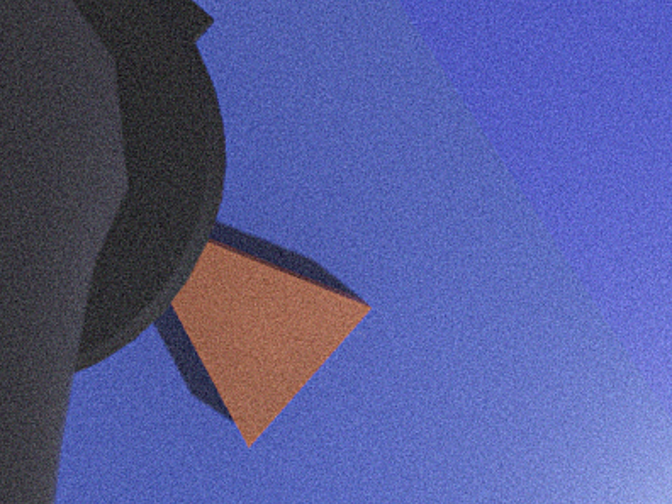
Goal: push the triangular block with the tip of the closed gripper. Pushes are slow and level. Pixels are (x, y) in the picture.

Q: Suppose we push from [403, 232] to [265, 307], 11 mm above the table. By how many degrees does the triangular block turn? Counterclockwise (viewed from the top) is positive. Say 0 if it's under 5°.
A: -20
